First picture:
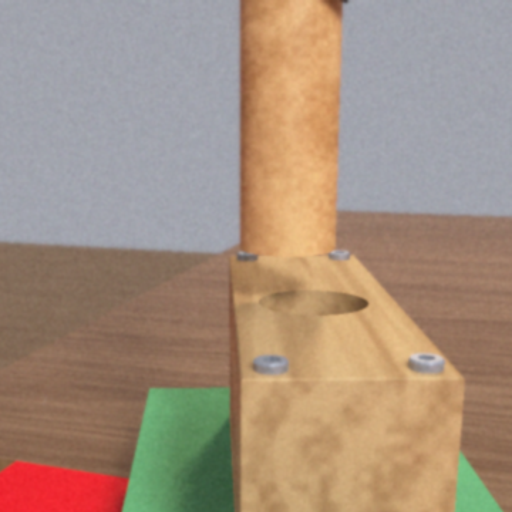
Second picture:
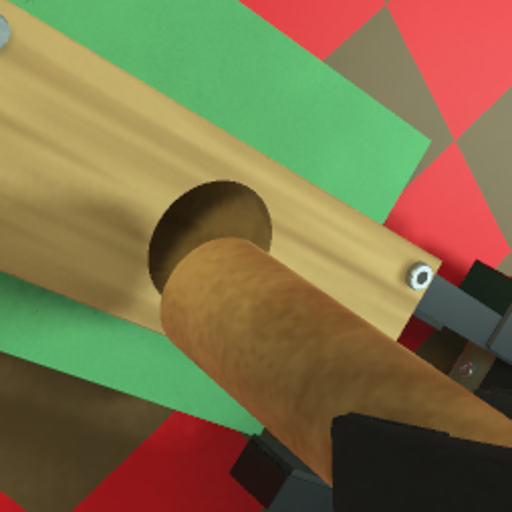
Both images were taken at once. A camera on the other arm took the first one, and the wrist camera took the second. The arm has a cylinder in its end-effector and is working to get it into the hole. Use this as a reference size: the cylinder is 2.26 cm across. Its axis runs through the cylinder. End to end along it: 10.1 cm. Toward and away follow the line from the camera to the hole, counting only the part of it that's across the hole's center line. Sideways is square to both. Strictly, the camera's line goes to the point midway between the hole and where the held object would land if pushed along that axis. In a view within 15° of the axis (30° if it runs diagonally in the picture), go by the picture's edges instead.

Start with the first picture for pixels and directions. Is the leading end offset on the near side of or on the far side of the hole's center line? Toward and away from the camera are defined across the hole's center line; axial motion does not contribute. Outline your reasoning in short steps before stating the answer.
The first picture: leading end at (287, 247), hole at (313, 302)
The second picture: leading end at (218, 296), hole at (212, 246)
Let g be the gap along the axis, d the offset away from the first picture's camera, and s the offset to the right in the first picture
s ≈ -6.5 mm
In the first picture it looks 12.8 mm out along the axis: 0.97 g + 0.23 d = 12.8
In the second picture it looks 6.1 mm out along the axis: 0.6 g - 0.8 d - 0.03 s = 6.1
Solving: g = 12.7 mm, d = 2.1 mm
Answer: Far side
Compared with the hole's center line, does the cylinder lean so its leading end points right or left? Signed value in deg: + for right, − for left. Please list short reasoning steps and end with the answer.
Leading end at (287, 247)
50 mm back along its center line: (290, 24)
If it were straight, that would be at (290, 24)
The difference has a component of 0.1 px left
At about 4.53 px/mm, that's 0.1 / 4.53 = 0.0 mm
Its tail end leans asin(0.0 / 50) = 0° that way
Answer: 0
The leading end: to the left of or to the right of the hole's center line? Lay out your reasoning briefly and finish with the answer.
Leading end at (287, 247), hole at (313, 302)
Gap along the axis ≈ 12.7 mm
Pushed straight in, it lands at (286, 299)
Its miss has a component of 27.0 px left
Scale that way ≈ 4.17 px/mm
Offset = 27.0 / 4.17 = 6.5 mm
Answer: Left
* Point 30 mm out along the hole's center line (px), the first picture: (316, 174)
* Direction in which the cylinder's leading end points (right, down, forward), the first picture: [0.01, 0.96, 0.28]
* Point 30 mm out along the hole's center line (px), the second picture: (299, 309)
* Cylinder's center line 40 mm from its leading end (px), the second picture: (349, 400)
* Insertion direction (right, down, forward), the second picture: [-0.61, -0.33, 0.72]
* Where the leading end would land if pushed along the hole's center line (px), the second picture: (184, 270)
